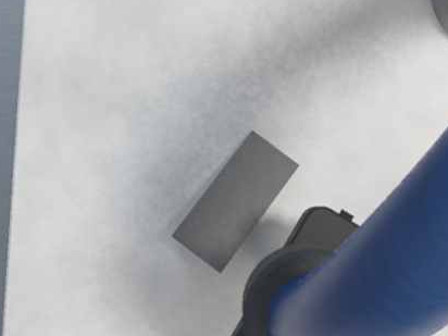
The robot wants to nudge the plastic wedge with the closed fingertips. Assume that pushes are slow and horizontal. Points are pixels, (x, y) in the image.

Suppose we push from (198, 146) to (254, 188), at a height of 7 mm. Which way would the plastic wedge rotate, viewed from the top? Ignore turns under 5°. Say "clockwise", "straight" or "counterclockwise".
clockwise
